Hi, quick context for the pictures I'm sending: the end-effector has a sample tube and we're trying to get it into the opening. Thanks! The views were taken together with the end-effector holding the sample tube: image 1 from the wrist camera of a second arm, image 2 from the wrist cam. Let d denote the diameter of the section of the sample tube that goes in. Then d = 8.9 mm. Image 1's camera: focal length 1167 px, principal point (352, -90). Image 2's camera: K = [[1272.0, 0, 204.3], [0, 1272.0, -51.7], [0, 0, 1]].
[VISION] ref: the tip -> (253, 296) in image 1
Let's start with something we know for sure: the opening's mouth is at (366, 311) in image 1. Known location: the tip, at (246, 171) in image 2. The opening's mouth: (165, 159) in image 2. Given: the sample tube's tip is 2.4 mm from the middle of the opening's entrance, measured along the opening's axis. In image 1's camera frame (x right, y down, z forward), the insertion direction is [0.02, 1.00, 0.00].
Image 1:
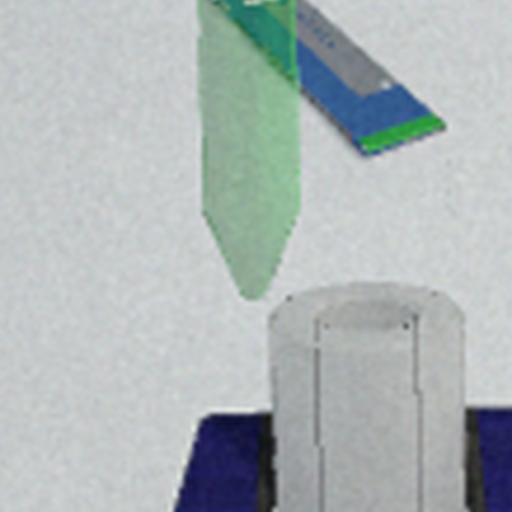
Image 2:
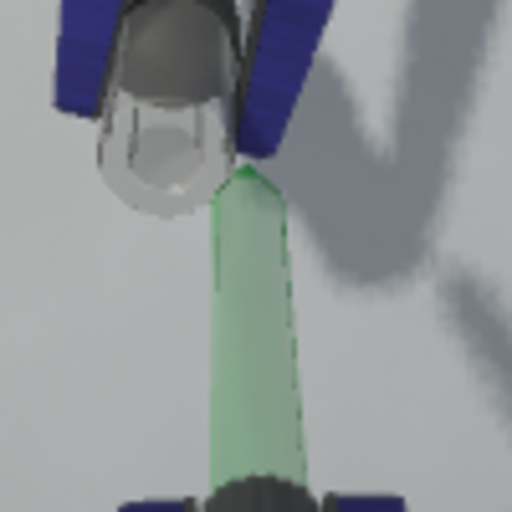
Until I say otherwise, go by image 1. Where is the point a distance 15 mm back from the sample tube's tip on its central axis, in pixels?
(249, 131)
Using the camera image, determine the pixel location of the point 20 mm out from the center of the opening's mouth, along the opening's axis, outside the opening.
(361, 96)
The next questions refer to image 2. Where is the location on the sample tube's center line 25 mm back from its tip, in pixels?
(251, 294)
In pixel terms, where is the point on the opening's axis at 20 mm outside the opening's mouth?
(159, 251)
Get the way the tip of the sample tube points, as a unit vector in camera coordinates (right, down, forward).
[0.01, -0.38, 0.92]
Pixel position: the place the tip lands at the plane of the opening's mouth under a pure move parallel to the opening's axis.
(245, 161)
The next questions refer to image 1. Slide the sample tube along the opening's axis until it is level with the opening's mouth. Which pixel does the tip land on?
(254, 323)
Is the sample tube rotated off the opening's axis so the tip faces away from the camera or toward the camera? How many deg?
0.0°
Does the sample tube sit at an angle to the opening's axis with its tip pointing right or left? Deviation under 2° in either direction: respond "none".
none
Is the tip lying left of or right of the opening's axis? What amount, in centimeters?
left, 1.03 cm
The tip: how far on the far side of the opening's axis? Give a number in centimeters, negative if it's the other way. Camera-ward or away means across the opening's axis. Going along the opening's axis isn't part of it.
-0.20
